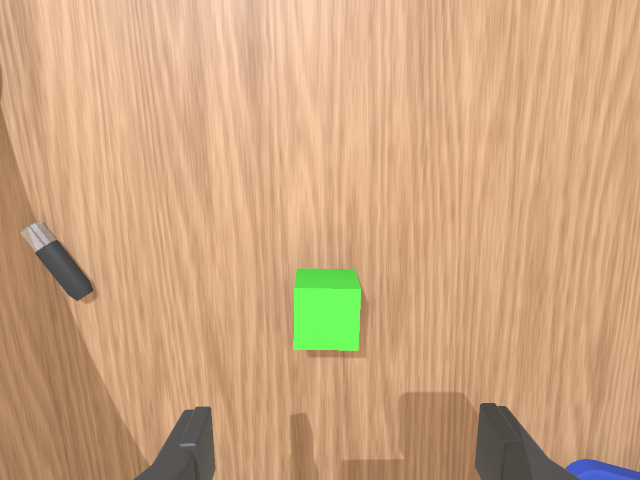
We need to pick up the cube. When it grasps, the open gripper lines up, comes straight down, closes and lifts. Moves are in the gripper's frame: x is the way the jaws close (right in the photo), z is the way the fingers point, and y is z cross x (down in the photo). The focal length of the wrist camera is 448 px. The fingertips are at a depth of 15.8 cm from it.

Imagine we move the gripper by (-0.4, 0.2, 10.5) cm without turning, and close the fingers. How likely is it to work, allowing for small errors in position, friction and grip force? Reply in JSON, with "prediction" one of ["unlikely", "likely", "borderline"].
{"prediction": "borderline"}
